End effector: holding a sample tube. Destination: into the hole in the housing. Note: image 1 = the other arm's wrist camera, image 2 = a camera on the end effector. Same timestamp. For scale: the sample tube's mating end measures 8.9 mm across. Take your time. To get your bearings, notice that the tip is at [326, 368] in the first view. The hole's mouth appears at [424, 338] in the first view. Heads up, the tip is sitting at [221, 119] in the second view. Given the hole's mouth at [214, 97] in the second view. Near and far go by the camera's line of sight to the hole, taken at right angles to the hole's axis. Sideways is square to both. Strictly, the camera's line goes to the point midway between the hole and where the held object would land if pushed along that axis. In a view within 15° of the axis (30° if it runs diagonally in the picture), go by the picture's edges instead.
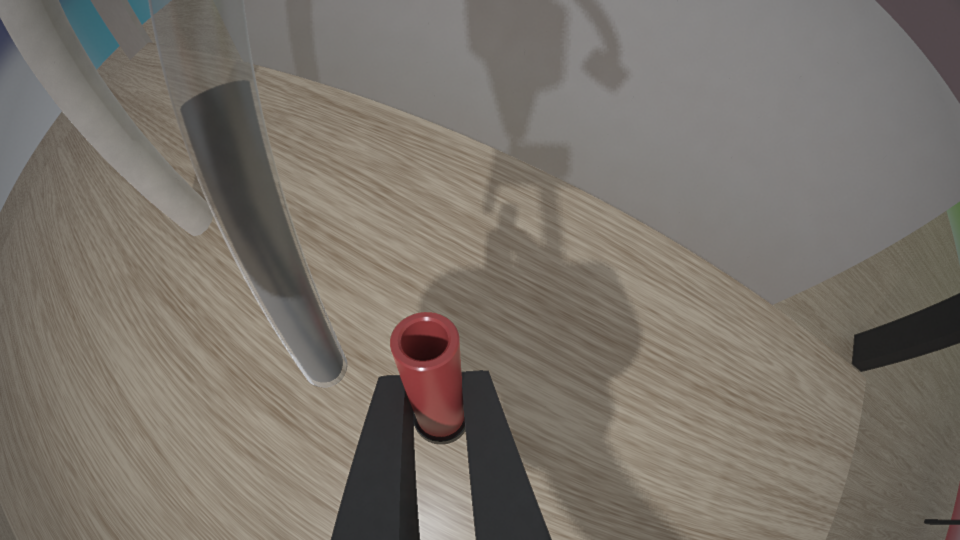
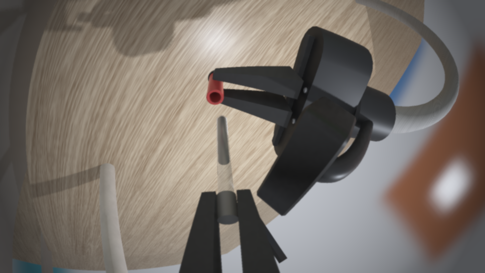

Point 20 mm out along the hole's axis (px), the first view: [411, 270]
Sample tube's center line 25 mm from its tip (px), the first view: [281, 281]
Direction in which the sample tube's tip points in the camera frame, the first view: [-0.07, 0.69, 0.72]
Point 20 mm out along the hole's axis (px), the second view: [214, 110]
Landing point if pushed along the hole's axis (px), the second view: [221, 117]
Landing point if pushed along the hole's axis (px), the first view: [331, 375]

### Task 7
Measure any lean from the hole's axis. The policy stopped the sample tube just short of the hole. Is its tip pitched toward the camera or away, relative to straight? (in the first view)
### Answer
Its tip is pitched away from the camera.

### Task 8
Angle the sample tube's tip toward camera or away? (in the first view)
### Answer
toward

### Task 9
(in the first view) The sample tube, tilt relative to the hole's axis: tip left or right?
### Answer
Left

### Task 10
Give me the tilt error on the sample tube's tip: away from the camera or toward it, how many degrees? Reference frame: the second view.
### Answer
Away from the camera, 3.0°

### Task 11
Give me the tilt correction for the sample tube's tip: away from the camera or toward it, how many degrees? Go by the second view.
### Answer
Toward the camera, 3.0°
